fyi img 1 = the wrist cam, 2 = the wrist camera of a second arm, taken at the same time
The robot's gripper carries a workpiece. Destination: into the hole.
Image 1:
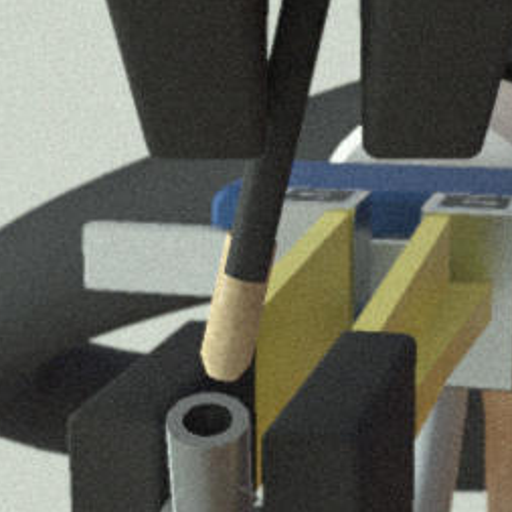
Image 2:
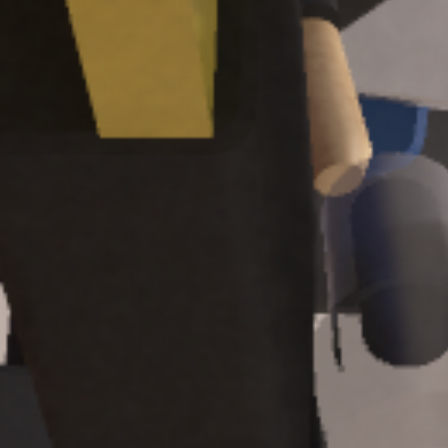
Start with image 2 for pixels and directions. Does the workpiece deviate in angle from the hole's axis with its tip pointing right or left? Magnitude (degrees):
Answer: Right, 8°
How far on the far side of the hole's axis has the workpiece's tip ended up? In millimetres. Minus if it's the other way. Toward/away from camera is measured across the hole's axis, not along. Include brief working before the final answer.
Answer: Image 2: tip at x=339, y=179, hole at x=395, y=216
Image 1: tip at x=222, y=373, hole at x=207, y=419
Let g be the gap along the axis, d the offset away from image 2's camera, and s the offset to the right in image 2
s ≈ -2.9 mm
In image 2 it looks 2.5 mm out along the axis: 0.57 g - 0.82 d - 0.02 s = 2.5
In image 1 it looks 4.0 mm out along the axis: 0.76 g - 0.6 d + 0.25 s = 4.0
Solving: g = 8.6 mm, d = 3.0 mm
Answer: 3.0
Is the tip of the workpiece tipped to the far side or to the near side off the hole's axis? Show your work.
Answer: Tip at x=339, y=179
10 mm back along its center line: x=303, y=47
If it were straight, that would be at x=330, y=87
The difference has a component of 48.8 px to the near side
At about 14.82 px/mm, that's 48.8 / 14.82 = 3.3 mm
Its tail end leans asin(3.3 / 10) = 19° that way, so its tip points to the far side
Answer: Far side
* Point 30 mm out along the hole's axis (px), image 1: x=192, y=144
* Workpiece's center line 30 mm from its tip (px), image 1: x=294, y=49
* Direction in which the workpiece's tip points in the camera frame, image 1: [-0.22, 0.94, 0.26]
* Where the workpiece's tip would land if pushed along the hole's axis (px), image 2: x=348, y=264
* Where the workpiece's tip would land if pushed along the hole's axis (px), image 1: x=225, y=444
